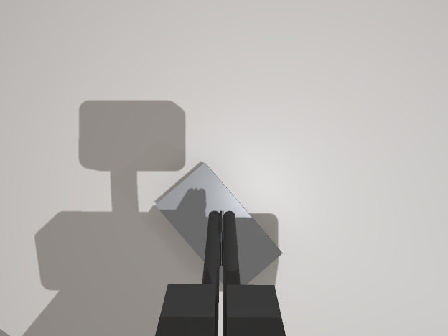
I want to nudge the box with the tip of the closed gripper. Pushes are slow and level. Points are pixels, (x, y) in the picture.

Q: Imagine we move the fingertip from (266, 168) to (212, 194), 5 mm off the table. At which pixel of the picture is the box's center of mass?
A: (219, 226)

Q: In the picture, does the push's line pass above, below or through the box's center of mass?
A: Above it

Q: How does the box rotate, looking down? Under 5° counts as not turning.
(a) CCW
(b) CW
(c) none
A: a
